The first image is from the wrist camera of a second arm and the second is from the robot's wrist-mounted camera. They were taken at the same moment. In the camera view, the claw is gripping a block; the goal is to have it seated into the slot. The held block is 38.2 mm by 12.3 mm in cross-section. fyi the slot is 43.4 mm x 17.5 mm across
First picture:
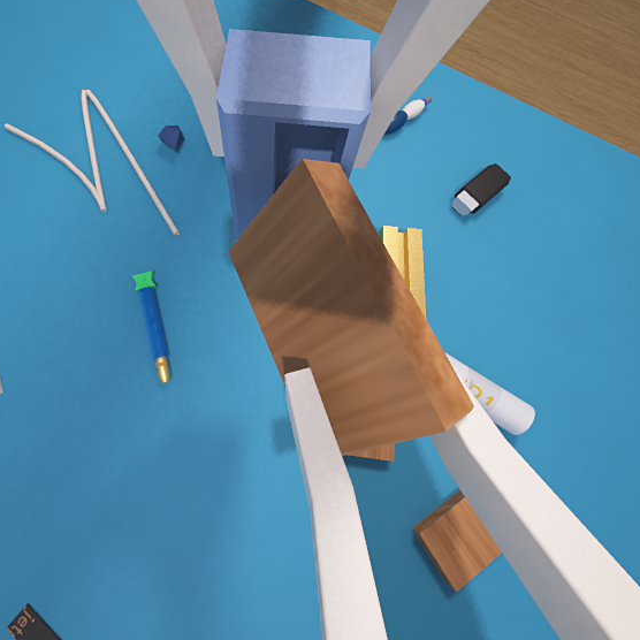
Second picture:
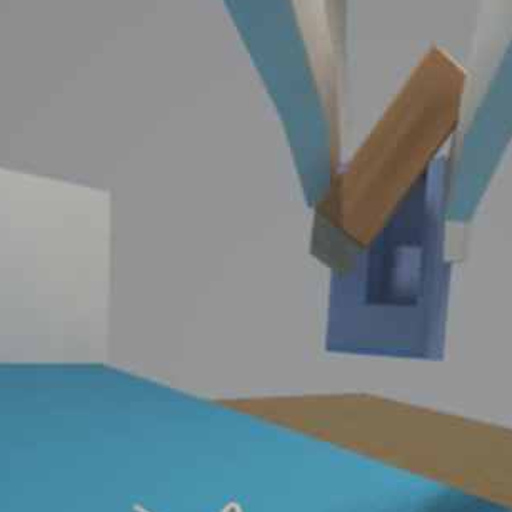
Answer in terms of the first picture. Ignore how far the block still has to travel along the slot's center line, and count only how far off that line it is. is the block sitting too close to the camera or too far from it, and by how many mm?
too close to the camera, 3.7 mm
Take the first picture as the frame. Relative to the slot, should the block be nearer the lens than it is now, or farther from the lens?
Farther
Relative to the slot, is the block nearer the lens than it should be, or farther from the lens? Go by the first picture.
Nearer
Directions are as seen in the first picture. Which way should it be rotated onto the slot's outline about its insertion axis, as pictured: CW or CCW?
CCW
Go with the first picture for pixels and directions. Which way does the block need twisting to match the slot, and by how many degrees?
Counterclockwise, 32°
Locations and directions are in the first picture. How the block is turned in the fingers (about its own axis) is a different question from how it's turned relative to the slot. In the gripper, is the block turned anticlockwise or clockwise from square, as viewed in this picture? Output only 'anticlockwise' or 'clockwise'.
clockwise
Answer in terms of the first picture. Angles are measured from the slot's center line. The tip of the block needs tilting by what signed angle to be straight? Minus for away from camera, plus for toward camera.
-4°
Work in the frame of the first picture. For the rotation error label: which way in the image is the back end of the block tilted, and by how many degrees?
Right, 28°
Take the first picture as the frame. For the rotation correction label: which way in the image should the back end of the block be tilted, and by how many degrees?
Left, 28°
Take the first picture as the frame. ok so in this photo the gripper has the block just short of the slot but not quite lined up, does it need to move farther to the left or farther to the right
farther to the right
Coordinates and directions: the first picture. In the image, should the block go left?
No
